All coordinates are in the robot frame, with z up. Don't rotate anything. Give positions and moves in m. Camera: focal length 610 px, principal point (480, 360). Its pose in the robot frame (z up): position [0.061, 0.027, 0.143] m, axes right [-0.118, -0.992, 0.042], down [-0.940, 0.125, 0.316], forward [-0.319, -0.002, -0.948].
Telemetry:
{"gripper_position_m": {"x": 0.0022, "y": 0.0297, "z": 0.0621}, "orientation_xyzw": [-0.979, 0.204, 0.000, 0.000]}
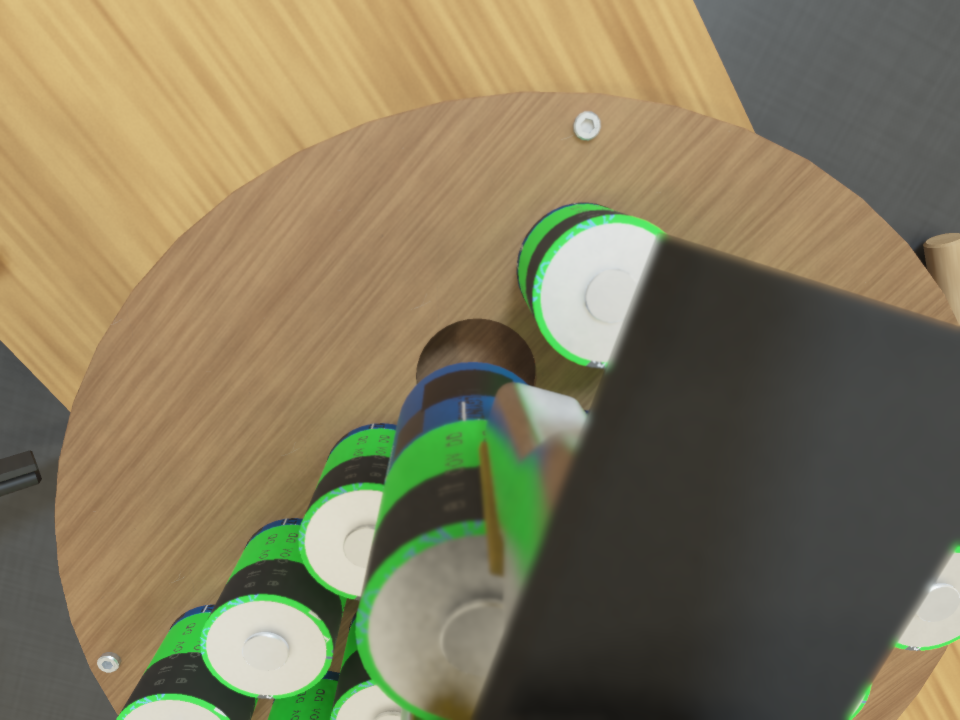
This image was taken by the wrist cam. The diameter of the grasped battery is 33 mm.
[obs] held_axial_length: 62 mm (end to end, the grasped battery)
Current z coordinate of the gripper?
0.0621 m
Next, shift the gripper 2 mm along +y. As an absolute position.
{"x": 0.0022, "y": 0.0317, "z": 0.0621}
